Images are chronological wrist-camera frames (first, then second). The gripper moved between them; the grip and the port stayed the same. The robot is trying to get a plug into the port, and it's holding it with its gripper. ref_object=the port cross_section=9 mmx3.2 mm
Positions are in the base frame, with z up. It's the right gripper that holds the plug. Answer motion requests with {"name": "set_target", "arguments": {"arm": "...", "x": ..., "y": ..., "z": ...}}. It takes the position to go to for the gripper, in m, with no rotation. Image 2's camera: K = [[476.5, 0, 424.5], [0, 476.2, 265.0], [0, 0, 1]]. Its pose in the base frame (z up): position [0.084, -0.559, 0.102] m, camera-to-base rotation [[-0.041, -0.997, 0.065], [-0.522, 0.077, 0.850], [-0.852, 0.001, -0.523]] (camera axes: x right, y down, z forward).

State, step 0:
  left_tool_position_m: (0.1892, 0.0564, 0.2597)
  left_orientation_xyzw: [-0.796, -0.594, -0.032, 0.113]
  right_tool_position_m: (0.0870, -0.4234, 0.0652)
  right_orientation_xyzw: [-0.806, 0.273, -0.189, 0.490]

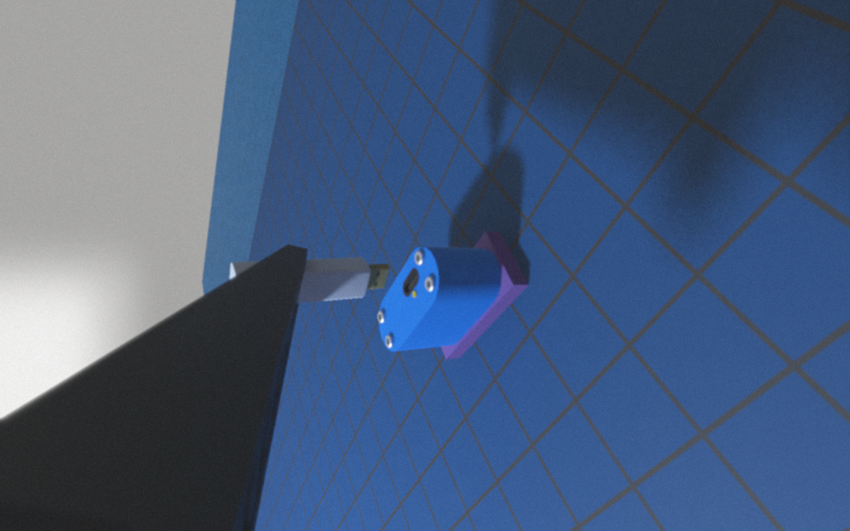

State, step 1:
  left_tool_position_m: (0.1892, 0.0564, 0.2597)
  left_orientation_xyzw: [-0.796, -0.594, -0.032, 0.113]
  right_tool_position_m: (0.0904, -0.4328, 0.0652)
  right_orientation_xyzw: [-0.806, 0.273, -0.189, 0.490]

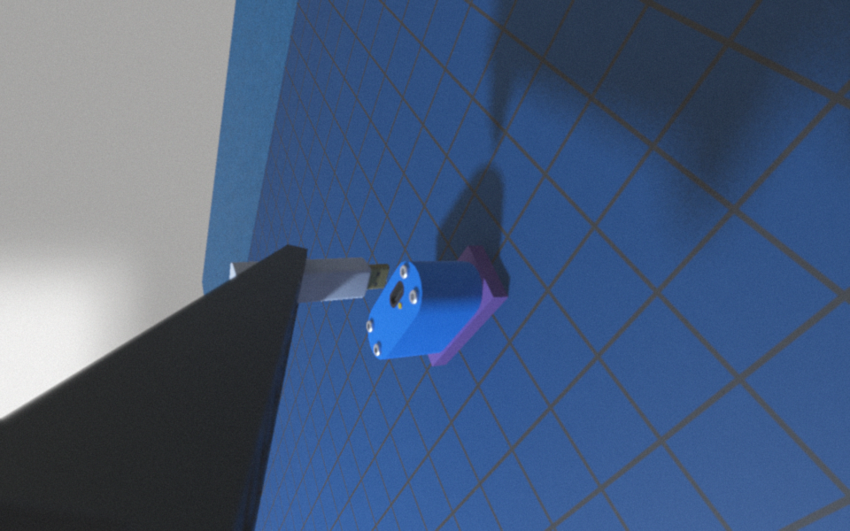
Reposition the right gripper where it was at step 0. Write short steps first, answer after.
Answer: Now at (0.0904, -0.4328, 0.0652)
Move by (-0.0034, 0.0094, 0.0000)
x: 0.0904 - 0.0034 = 0.0870
y: -0.4328 + 0.0094 = -0.4234
z: 0.0652 + 0.0000 = 0.0652
Answer: {"name": "set_target", "arguments": {"arm": "right", "x": 0.0870, "y": -0.4234, "z": 0.0652}}
